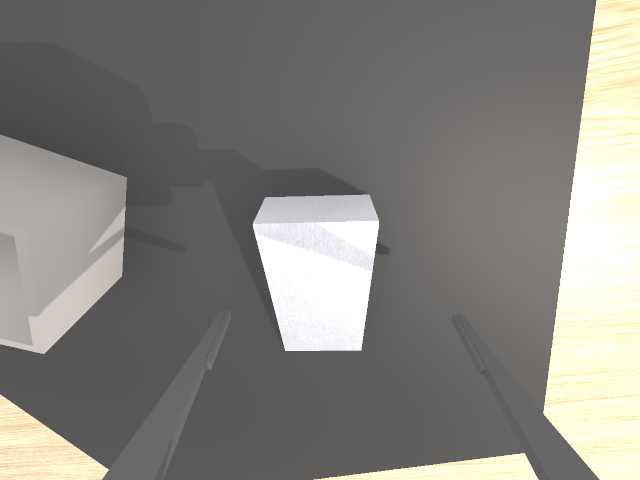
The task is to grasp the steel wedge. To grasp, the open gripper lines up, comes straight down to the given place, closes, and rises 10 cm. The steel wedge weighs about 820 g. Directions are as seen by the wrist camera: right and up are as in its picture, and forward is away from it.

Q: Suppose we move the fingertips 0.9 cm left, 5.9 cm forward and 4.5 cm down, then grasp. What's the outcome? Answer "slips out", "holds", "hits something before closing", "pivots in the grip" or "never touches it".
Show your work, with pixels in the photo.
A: Open fingertips: [243, 356] and [399, 359]
Their height above the table: 0.8 cm
Way in: clear.
Between the pads: nothing. They close 0.5 cm short of it.
Answer: never touches it
